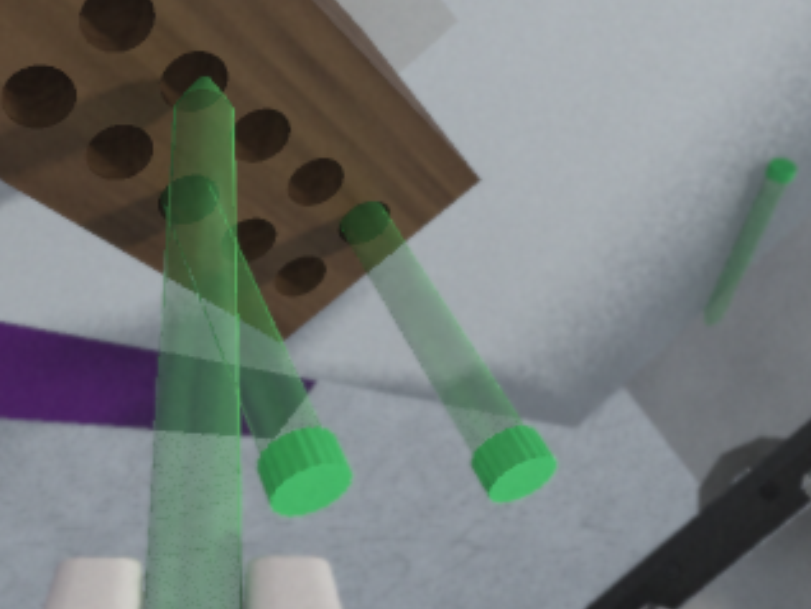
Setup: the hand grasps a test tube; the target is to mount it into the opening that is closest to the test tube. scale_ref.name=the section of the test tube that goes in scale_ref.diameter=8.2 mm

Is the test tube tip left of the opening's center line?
No

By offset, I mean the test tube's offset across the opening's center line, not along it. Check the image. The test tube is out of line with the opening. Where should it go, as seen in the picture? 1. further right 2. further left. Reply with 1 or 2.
2

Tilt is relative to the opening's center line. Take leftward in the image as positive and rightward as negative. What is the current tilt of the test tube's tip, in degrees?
-16°

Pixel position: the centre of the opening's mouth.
(194, 82)

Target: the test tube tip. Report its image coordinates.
(204, 82)

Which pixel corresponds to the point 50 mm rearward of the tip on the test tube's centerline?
(198, 369)

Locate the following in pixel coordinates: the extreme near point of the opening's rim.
(180, 55)

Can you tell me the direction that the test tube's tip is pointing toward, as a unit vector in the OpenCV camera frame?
[-0.04, -0.72, 0.70]

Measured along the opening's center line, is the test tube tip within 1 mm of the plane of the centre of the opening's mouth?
Yes

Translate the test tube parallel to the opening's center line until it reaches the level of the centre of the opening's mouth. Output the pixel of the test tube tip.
(203, 80)
